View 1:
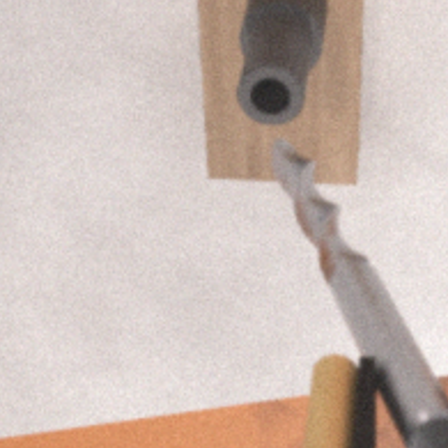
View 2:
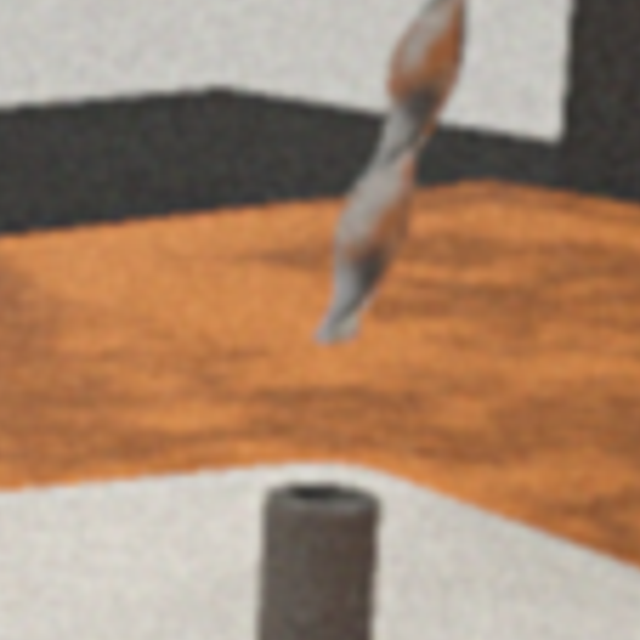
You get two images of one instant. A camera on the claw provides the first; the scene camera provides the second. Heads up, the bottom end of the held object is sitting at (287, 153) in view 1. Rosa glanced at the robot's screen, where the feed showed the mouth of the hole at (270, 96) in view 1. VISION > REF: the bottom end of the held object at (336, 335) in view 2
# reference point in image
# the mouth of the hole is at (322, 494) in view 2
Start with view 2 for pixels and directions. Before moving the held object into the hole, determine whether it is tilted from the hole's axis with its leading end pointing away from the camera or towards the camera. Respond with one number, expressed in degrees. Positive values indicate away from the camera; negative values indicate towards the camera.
12.1
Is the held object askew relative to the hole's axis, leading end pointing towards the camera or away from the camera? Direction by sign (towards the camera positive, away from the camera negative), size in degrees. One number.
-12.1
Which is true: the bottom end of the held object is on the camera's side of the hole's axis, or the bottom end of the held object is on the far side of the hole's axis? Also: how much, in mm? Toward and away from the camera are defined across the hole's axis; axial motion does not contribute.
Camera's side, 5 mm
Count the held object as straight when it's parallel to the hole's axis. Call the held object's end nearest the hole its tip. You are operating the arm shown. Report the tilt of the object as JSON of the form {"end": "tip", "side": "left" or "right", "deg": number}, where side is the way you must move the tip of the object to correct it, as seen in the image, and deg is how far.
{"end": "tip", "side": "right", "deg": 13.6}
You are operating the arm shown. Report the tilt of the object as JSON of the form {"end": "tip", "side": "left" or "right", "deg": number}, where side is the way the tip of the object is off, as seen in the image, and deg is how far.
{"end": "tip", "side": "left", "deg": 13.6}
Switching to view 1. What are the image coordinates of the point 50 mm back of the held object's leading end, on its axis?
(359, 292)
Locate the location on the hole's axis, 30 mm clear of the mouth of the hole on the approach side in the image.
(253, 186)
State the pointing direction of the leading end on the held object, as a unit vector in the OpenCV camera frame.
[-0.26, -0.50, 0.83]
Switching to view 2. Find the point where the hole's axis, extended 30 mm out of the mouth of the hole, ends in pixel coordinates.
(339, 206)
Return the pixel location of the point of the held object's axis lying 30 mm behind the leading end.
(426, 62)
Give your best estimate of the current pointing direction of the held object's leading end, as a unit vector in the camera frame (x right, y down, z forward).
[-0.22, 0.85, 0.47]
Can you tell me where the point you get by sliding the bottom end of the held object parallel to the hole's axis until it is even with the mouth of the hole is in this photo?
(326, 504)
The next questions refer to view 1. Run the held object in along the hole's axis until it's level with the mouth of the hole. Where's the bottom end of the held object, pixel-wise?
(295, 103)
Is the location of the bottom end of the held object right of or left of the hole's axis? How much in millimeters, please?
Right, 5 mm
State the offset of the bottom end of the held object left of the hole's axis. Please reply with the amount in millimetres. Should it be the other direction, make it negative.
-5
